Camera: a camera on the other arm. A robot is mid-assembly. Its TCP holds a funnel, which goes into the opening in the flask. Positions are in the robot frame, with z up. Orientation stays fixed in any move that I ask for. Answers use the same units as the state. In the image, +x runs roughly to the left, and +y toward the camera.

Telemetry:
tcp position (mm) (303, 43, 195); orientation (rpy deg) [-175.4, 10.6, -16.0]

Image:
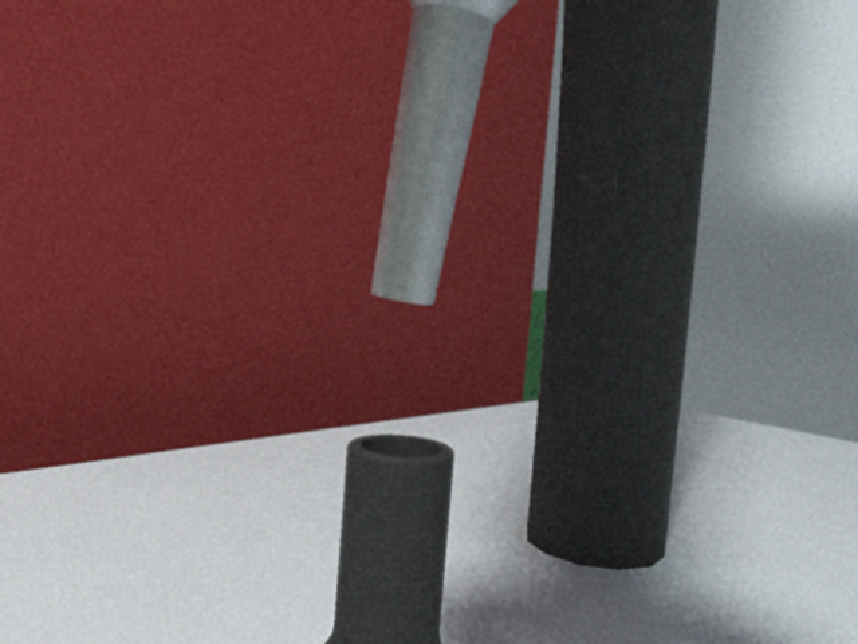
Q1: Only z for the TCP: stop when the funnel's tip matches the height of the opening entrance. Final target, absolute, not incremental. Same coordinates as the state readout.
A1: (303, 43, 174)

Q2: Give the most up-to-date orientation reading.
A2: [-175.4, 10.6, -16.0]
